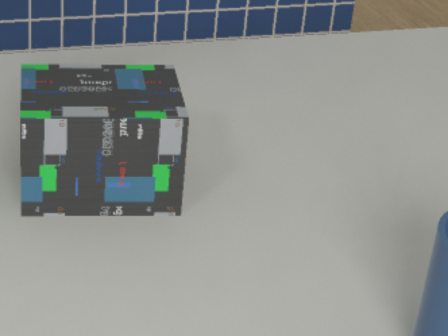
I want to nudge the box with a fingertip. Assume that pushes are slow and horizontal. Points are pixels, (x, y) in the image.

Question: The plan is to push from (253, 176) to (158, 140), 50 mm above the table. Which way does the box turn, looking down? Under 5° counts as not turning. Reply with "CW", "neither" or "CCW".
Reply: neither
